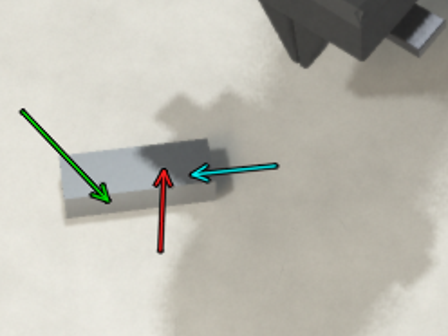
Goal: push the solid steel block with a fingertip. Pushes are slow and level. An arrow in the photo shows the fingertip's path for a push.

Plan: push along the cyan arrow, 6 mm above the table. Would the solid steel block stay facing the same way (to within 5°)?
Yes.
